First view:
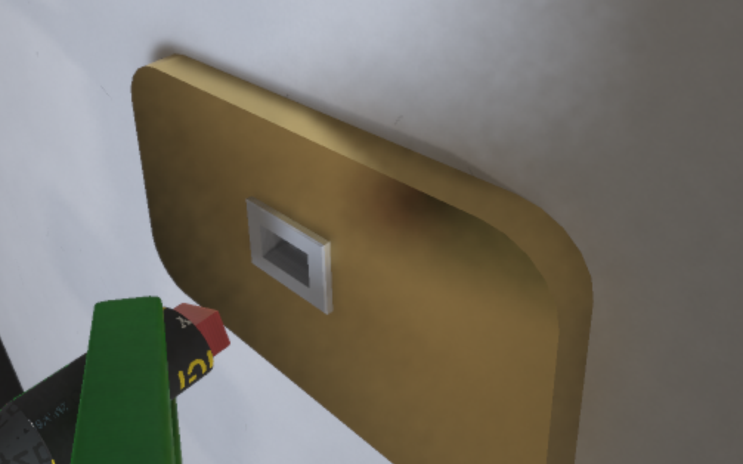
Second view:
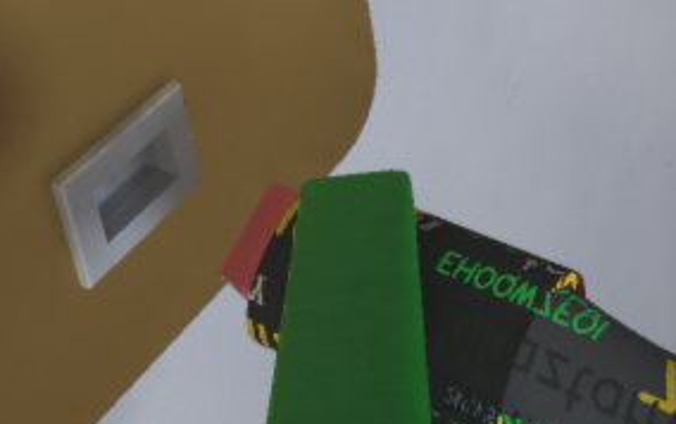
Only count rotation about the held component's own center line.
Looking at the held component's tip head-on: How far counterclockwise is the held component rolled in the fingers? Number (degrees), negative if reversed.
-24.3

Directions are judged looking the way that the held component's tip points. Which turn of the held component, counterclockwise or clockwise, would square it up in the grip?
clockwise

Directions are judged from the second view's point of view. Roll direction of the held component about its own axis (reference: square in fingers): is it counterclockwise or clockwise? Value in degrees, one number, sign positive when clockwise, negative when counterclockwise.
-24.3

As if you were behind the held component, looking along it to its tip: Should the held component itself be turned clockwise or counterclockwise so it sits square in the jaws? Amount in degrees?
24.3 deg clockwise
